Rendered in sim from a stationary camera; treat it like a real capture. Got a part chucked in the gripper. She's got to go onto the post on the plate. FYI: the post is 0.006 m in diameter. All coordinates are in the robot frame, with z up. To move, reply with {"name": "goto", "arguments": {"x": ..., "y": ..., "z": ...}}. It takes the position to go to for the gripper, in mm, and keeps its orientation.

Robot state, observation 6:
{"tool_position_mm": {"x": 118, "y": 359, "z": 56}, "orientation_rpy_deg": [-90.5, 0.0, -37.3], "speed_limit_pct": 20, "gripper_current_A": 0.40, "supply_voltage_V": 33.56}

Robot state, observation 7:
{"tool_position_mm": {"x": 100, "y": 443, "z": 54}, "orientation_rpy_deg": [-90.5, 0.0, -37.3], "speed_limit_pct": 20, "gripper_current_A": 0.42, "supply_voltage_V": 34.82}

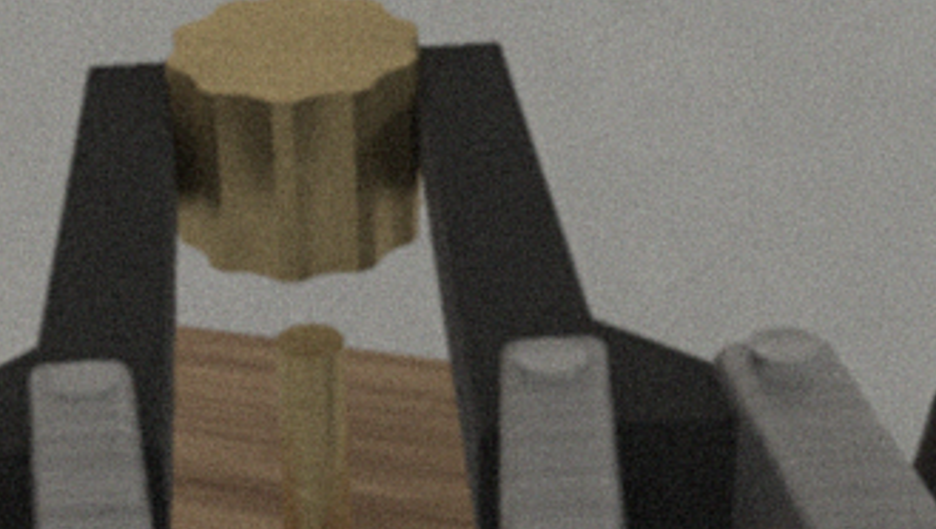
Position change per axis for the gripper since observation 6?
{"x": -18, "y": 84, "z": -2}
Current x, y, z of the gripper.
{"x": 100, "y": 443, "z": 54}
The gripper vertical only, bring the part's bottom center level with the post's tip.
{"name": "goto", "arguments": {"x": 100, "y": 443, "z": 45}}
